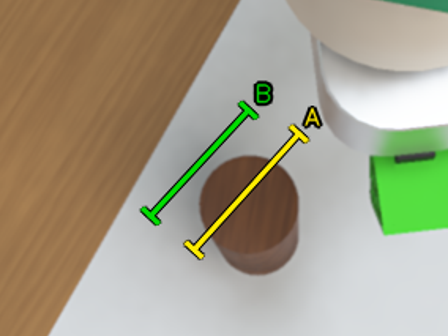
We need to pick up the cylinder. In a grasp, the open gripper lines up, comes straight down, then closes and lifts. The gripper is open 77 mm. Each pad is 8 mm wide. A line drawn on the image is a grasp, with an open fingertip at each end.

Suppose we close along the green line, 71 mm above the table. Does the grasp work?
No.
